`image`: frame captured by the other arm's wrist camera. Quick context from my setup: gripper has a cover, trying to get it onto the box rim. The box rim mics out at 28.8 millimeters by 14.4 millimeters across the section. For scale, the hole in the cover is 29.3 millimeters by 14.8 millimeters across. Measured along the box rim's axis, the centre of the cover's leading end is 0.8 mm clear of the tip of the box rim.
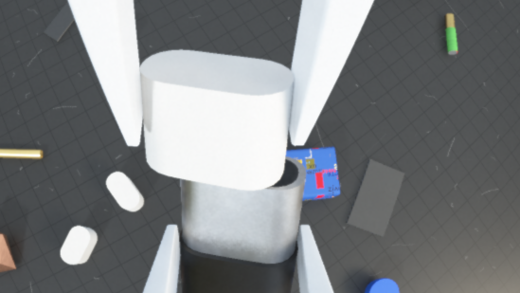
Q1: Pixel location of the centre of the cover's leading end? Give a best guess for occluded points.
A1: (214, 160)
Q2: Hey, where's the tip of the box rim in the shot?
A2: (243, 166)
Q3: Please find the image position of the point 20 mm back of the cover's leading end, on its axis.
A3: (215, 83)
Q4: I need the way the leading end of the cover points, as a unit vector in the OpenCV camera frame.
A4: [-0.04, 0.94, 0.35]
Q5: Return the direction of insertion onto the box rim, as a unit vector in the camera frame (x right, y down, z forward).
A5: [-0.04, 0.96, 0.28]
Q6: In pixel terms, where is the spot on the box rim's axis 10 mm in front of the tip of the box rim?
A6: (245, 128)
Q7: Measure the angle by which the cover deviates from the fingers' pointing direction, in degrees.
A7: 16 degrees
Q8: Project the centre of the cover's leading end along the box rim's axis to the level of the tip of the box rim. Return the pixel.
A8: (214, 163)
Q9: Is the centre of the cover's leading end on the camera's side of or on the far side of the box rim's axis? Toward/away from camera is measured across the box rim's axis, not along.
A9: far side
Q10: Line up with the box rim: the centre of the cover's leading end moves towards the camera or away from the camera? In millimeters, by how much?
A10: towards, 0.9 mm
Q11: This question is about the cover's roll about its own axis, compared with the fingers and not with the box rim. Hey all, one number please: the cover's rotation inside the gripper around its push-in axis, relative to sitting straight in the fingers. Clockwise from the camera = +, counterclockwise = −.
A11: 17°
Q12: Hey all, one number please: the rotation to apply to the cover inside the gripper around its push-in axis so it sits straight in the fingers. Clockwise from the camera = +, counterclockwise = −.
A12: -17°
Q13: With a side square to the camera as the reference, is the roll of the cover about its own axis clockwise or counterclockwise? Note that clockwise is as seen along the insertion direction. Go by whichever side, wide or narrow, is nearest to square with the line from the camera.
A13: clockwise
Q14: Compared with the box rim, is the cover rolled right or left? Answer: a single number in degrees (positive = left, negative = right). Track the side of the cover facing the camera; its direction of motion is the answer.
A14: 1
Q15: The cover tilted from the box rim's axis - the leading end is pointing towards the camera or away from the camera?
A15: away
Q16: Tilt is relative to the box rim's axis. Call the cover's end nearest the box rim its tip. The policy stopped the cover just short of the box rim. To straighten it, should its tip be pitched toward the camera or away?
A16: Its tip should be pitched toward the camera.
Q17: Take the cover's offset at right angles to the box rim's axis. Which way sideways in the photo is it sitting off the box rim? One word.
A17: left
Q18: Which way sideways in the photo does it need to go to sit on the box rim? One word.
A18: right
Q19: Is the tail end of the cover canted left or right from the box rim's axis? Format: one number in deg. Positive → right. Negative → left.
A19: 0
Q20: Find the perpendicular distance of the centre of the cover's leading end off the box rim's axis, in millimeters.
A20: 6.6 mm
